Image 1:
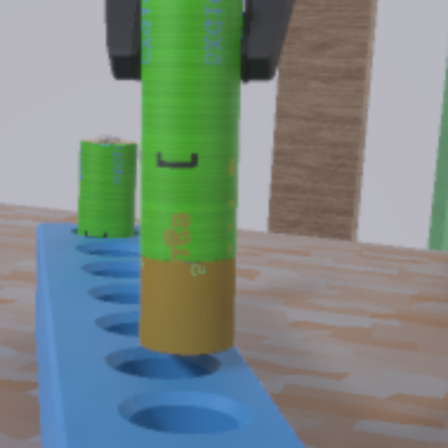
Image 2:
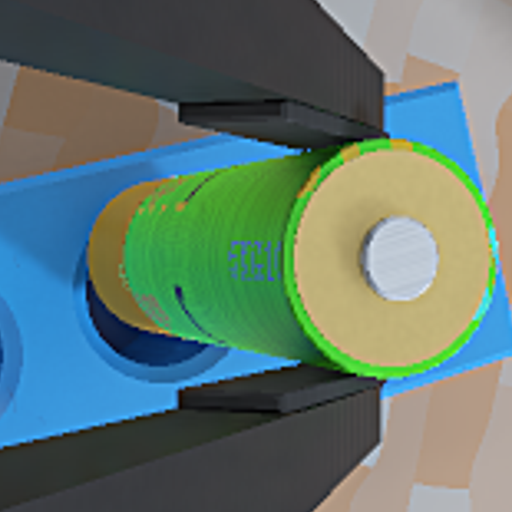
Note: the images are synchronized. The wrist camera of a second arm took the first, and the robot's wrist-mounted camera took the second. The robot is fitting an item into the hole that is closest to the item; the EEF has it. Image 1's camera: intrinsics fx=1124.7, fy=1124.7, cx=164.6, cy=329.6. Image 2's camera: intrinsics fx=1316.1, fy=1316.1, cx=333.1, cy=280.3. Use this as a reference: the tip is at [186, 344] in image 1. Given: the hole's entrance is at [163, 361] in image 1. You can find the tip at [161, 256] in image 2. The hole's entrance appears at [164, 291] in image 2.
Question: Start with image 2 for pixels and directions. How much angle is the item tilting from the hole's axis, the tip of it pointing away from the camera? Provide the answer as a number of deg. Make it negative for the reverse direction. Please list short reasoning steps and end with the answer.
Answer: Tip at [161, 256]
50 mm back along its center line: [319, 257]
If it were straight, that would be at [327, 237]
The difference has a component of 8.8 px toward the camera
At about 10.62 px/mm, that's 8.8 / 10.62 = 0.8 mm
Its back end leans asin(0.8 / 50) = 1° that way, so its tip points away from the camera
Answer: 1
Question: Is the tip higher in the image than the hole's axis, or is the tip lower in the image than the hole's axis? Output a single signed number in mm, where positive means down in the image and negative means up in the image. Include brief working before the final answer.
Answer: Tip at [161, 256], hole at [164, 291]
Gap along the axis ≈ 3.5 mm
Pushed straight in, it lands at [153, 257]
Its miss has a component of 35.2 px up in the image
Scale that way ≈ 8.08 px/mm
Offset = 35.2 / 8.08 = 4.4 mm
Answer: -4.4
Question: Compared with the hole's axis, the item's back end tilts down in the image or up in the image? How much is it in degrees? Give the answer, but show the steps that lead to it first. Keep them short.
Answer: Tip at [161, 256]
50 mm back along its center line: [319, 257]
If it were straight, that would be at [327, 237]
The difference has a component of 19.6 px down in the image
At about 11.59 px/mm, that's 19.6 / 11.59 = 1.7 mm
Its back end leans asin(1.7 / 50) = 2° that way, so its tip points up in the image
Answer: down, 2°
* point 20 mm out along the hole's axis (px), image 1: [167, 260]
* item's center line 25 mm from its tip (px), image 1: [188, 216]
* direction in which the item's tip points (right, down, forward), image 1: [-0.01, 0.97, 0.23]
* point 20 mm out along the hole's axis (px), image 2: [216, 290]
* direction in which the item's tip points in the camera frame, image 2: [-0.39, -0.02, 0.92]
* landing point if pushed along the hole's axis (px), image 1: [185, 361]
